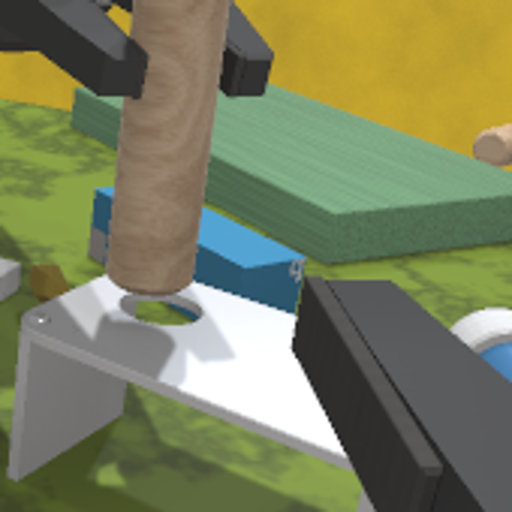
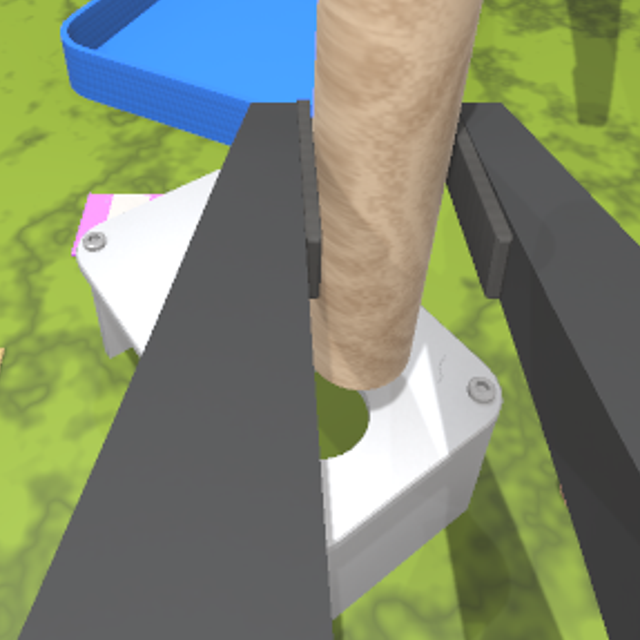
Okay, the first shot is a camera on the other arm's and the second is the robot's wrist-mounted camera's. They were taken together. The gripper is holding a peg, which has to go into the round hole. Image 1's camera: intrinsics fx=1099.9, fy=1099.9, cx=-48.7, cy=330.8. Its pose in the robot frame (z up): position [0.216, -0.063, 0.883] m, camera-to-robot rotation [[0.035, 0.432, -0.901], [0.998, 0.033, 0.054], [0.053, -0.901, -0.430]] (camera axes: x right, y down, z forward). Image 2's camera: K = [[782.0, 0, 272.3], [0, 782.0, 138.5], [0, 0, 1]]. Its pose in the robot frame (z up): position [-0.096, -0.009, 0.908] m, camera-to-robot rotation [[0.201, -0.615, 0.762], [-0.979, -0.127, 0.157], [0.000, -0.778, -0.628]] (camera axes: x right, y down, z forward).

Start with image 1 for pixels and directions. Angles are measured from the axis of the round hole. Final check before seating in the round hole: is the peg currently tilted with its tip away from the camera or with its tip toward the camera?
It is tilted with its tip 3° toward the camera.
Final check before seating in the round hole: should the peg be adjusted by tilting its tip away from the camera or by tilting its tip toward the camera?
It should be adjusted by tilting its tip 3° away from the camera.
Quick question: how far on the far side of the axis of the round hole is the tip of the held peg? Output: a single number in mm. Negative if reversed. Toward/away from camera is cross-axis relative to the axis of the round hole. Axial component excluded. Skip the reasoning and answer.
-9.1
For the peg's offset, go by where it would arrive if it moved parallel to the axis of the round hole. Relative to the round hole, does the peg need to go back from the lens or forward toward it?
Back from the lens, 9.1 mm.
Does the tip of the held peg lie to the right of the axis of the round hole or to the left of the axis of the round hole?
Left
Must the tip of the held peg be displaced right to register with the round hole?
Yes
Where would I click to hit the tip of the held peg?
(147, 284)
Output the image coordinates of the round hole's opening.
(160, 307)
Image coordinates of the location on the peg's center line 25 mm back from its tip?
(160, 174)
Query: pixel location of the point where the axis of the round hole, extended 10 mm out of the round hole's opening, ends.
(166, 267)
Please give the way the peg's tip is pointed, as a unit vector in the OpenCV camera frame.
[-0.04, 0.92, 0.38]
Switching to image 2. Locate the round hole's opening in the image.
(316, 408)
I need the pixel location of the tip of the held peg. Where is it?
(356, 348)
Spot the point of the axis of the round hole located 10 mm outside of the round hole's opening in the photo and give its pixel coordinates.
(318, 376)
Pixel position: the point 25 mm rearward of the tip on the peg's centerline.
(366, 260)
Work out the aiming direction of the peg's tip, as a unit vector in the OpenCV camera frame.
[0.00, 0.74, 0.67]
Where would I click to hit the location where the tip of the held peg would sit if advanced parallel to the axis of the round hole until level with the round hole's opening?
(353, 377)
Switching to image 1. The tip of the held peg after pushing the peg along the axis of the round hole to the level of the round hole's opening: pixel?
(142, 321)
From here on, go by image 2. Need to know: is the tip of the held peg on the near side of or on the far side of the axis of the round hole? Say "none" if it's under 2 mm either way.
Far side
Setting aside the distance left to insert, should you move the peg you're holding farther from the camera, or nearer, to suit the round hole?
Nearer
